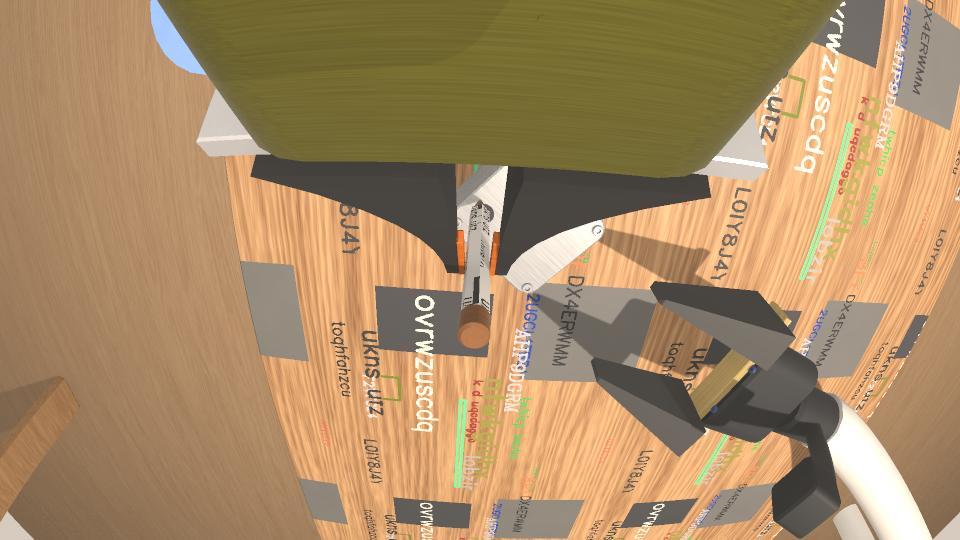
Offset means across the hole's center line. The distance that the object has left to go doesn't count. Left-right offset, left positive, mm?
1.7 mm

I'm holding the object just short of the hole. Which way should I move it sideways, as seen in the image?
Right.

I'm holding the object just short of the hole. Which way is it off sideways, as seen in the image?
Left.

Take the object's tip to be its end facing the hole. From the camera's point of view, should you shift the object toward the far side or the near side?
The far side

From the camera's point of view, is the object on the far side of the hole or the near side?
The near side

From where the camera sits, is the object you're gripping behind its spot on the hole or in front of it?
In front
